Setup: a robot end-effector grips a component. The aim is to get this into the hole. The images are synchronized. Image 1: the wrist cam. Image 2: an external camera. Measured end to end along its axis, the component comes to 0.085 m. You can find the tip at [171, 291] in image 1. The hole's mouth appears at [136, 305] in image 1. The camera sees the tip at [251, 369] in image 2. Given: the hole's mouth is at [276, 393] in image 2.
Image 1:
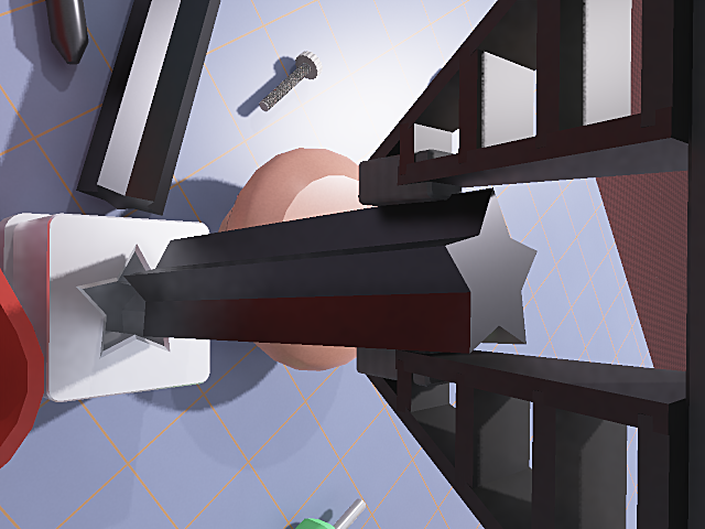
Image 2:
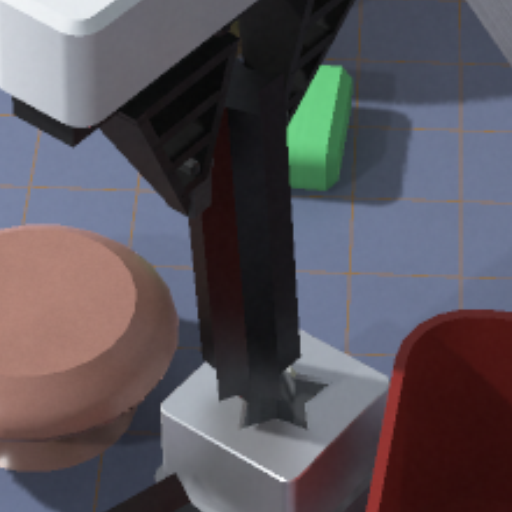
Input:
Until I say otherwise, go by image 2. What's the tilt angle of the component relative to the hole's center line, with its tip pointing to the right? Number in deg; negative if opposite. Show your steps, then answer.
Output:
Tip at [251, 369]
50 mm back along its center line: [238, 210]
If it were straight, that would be at [249, 209]
The difference has a component of 11.2 px to the left
At about 4.66 px/mm, that's 11.2 / 4.66 = 2.4 mm
Its rear end leans asin(2.4 / 50) = 3° that way, so its tip points to the right
Answer: 3
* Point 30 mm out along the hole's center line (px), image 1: [203, 308]
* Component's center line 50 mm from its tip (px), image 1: [319, 284]
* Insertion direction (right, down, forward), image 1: [-0.69, 0.02, 0.73]
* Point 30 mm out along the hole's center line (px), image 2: [275, 301]
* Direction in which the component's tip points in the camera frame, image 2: [0.03, 0.73, 0.69]
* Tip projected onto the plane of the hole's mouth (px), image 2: [251, 391]
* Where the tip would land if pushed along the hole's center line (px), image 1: [156, 291]
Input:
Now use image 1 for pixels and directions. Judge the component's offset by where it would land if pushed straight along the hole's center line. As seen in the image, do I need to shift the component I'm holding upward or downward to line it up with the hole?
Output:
downward
